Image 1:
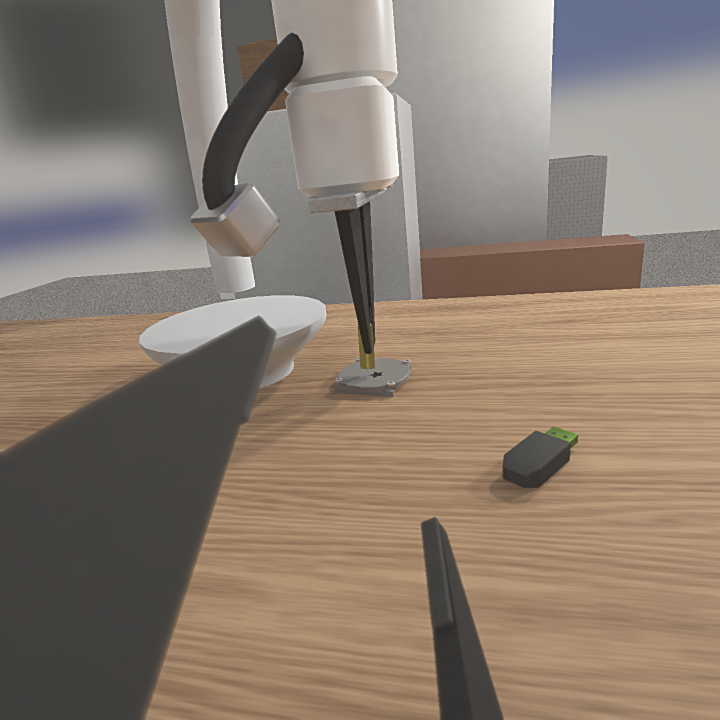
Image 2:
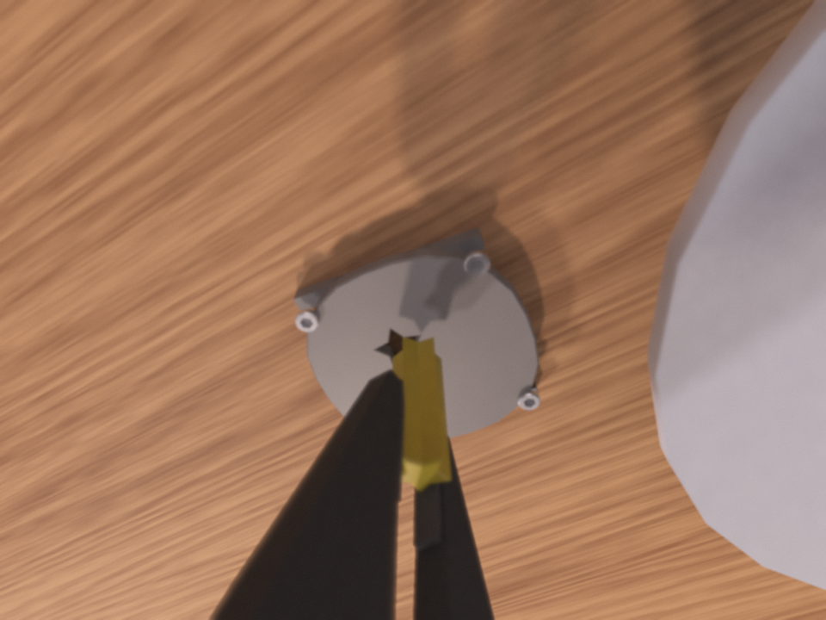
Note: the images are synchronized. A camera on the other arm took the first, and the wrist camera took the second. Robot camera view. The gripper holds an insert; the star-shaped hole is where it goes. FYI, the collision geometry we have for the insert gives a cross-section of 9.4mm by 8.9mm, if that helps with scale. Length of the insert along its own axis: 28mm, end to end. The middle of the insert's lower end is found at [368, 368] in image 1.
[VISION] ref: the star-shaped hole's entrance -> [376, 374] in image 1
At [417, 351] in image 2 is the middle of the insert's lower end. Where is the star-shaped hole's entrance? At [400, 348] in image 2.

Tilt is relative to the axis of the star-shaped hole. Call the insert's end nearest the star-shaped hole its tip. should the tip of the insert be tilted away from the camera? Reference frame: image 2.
yes
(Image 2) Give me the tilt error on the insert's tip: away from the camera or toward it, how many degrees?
Toward the camera, 5.6°
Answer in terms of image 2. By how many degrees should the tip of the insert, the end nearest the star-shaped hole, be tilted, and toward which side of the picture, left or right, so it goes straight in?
2.3° to the right
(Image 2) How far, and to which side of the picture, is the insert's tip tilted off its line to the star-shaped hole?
2.3° to the left
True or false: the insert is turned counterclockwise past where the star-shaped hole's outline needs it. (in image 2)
True
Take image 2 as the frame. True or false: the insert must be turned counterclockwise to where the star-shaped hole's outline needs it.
False
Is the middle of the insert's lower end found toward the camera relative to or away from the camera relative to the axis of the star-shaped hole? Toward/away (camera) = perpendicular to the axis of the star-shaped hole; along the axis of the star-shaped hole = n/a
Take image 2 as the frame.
Toward
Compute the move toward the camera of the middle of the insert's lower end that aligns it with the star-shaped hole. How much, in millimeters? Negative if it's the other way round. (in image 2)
-3.2
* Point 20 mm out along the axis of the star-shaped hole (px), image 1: [373, 344]
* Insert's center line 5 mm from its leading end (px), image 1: [367, 360]
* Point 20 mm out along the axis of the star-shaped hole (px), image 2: [396, 418]
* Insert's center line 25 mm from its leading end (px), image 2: [421, 459]
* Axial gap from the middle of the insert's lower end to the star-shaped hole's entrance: 4.9 mm
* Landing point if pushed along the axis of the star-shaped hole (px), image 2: [417, 336]
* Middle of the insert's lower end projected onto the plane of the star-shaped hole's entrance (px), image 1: [368, 375]
